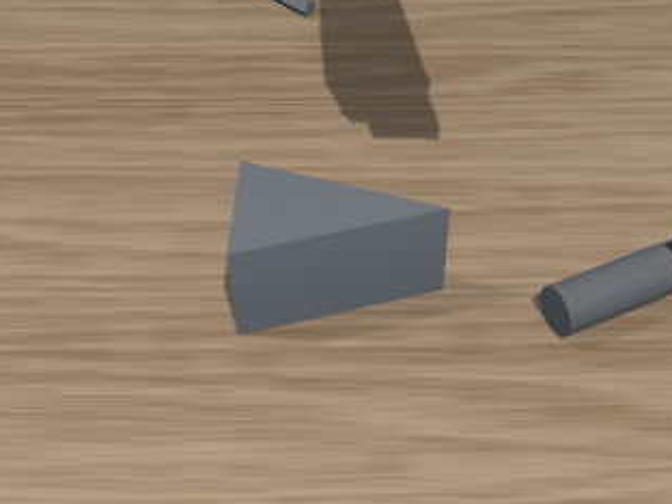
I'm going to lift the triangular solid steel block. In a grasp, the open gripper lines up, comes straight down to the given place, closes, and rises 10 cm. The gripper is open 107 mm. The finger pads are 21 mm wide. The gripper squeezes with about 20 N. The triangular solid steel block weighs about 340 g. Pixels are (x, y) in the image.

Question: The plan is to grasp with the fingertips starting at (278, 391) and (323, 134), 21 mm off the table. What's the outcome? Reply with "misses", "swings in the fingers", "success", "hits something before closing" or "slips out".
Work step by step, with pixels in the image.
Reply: Way in: clear.
The fingers overlap it by 14 mm from their tips.
Width at the pads: 33 mm
Once gripped, the pads press on it about 20° from head-on.
Weight: about 340 g
Center of mass: (308, 249), 1 mm horizontally from the middle of where it's gripped
The pads can hold that.
Answer: success
